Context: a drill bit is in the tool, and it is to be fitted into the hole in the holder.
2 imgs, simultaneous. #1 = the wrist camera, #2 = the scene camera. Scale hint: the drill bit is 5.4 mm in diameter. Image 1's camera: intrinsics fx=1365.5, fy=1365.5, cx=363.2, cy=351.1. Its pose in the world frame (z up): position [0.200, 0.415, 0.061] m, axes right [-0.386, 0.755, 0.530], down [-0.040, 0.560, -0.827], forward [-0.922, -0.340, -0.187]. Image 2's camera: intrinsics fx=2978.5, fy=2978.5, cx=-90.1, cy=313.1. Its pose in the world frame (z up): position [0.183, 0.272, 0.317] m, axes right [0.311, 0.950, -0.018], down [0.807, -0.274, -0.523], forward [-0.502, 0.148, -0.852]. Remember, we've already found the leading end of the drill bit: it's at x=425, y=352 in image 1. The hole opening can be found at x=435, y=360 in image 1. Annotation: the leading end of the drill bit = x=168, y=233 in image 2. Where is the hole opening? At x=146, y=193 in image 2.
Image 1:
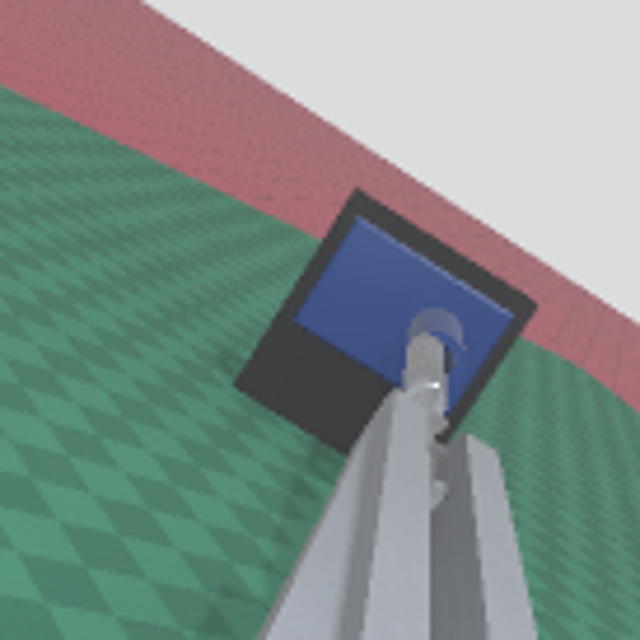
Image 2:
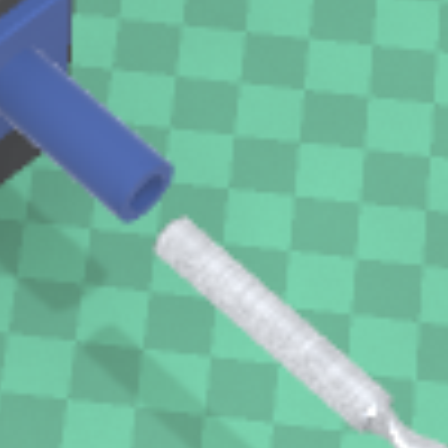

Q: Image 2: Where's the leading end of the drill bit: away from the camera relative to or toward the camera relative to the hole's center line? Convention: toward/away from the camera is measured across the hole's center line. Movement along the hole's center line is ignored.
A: toward
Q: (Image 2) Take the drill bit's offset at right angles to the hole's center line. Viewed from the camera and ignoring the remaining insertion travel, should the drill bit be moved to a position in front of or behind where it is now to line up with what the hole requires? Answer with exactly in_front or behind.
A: behind
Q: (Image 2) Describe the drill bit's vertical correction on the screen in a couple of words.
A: Move it up
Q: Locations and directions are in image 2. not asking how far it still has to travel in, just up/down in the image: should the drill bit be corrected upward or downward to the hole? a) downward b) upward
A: b
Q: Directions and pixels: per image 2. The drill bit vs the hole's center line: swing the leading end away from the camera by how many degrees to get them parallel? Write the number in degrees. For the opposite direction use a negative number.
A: 0
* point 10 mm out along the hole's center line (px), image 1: x=436, y=374
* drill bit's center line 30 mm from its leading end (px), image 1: x=424, y=398
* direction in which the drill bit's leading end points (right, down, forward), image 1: [0.05, -0.19, 0.98]
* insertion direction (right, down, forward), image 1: [0.05, -0.19, 0.98]
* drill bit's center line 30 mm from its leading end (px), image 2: x=357, y=398
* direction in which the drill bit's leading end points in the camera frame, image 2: [-0.67, -0.63, 0.40]
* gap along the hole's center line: 6.3 mm
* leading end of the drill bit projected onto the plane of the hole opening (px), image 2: x=130, y=199
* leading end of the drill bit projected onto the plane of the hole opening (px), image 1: x=425, y=344
